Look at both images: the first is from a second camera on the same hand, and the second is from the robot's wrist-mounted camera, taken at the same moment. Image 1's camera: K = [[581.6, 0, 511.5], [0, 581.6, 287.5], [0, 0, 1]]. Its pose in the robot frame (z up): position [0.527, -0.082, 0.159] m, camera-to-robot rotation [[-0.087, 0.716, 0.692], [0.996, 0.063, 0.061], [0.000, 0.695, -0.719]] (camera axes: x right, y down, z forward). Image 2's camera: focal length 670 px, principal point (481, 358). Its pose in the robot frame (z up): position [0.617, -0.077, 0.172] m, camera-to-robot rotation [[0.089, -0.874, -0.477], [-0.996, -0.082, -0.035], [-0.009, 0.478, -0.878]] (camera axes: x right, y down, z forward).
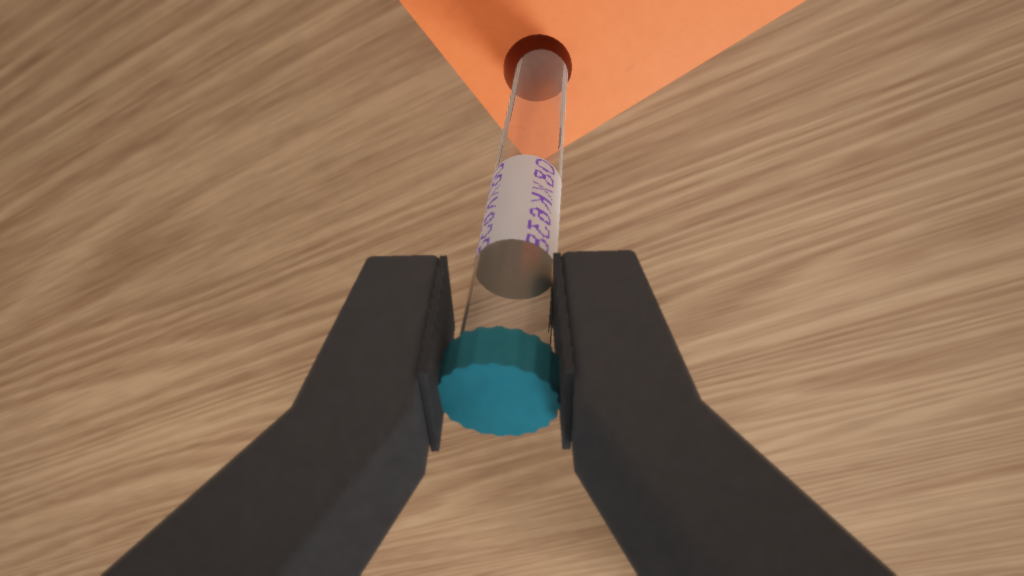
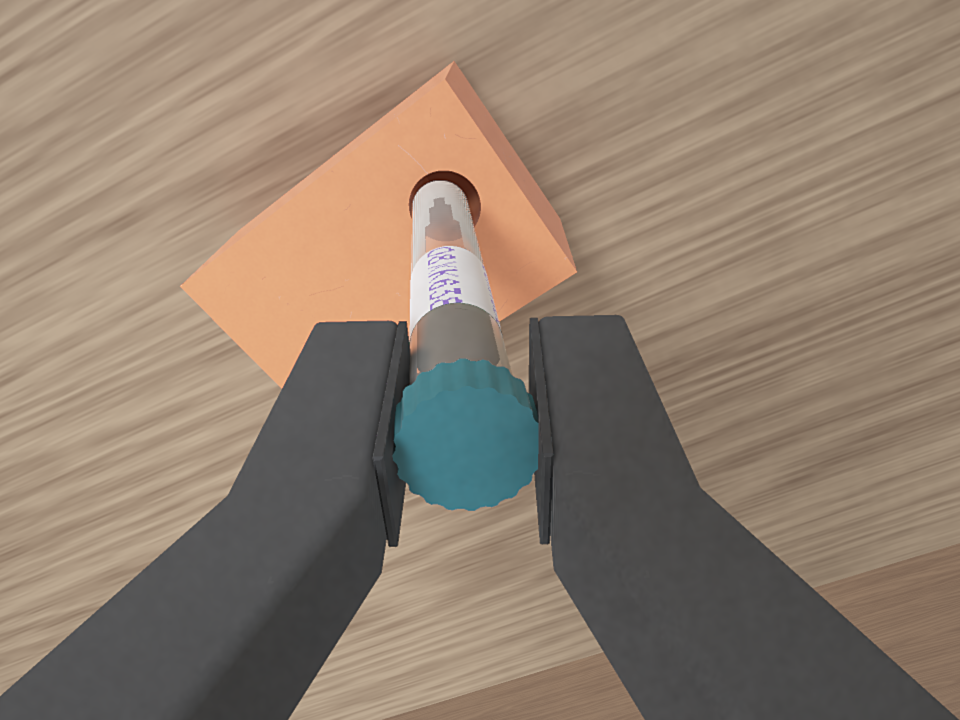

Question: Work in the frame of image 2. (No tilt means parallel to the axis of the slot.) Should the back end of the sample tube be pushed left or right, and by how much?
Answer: Left, 5°
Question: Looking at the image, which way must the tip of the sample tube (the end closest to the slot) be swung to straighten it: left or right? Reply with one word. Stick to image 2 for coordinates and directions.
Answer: right
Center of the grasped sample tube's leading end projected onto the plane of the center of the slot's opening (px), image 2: (440, 205)
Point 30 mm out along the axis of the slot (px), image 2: (434, 258)
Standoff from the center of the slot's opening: 2 mm
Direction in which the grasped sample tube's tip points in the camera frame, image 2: [-0.09, -0.47, 0.88]
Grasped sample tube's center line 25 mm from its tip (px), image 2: (445, 248)
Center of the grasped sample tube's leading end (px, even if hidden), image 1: (541, 73)
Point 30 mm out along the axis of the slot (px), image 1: (542, 142)
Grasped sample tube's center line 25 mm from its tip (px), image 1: (533, 134)
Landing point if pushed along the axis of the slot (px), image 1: (541, 70)
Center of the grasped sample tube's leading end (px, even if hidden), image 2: (440, 207)
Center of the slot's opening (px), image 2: (444, 206)
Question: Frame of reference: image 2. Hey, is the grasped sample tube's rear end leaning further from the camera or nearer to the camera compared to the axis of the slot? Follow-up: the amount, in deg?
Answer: 2° nearer
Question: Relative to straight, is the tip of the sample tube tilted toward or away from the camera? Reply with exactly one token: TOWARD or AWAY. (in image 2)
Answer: AWAY
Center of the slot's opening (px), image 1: (537, 69)
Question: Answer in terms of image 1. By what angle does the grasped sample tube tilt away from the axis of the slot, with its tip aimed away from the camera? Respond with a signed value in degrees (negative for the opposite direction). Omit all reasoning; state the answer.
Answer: 0
